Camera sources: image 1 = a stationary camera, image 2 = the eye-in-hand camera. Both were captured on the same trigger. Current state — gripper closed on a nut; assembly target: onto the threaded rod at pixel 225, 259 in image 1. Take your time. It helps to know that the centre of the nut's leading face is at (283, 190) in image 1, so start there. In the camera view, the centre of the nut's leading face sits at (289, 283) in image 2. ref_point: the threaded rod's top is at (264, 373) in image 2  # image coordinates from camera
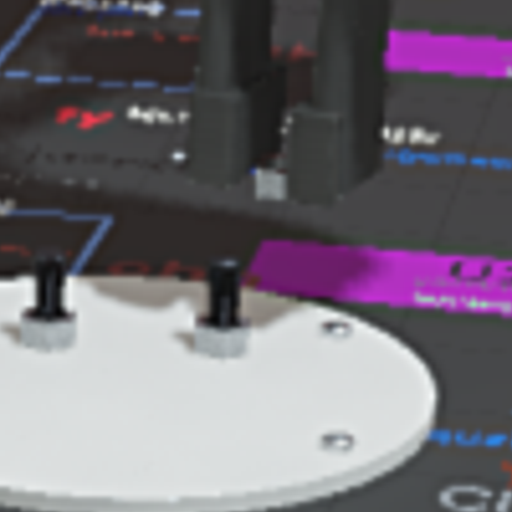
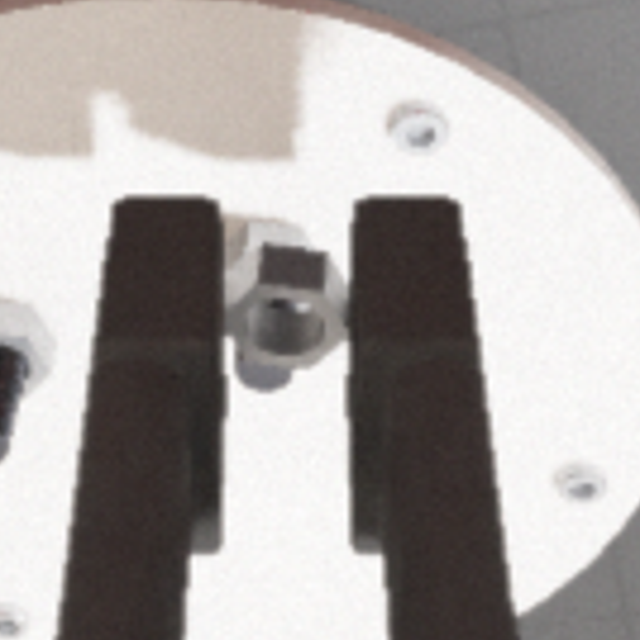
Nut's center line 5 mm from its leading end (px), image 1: (282, 163)
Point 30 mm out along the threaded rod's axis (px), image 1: (232, 93)
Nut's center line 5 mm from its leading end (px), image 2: (284, 327)
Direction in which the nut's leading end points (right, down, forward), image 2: [0.08, -0.65, 0.75]
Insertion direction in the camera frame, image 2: [0.03, -0.61, 0.79]
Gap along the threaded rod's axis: 7.8 mm
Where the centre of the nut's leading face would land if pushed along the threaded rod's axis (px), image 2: (291, 223)
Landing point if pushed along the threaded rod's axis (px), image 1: (281, 232)
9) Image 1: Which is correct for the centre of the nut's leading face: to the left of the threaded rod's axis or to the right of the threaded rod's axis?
Right
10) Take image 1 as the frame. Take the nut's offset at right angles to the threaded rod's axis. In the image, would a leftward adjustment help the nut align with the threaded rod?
Yes
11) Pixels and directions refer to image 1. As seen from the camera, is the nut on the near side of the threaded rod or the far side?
far
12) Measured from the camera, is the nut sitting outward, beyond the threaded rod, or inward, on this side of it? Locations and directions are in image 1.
Outward
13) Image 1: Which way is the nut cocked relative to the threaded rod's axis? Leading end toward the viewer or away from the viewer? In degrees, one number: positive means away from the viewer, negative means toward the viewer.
2
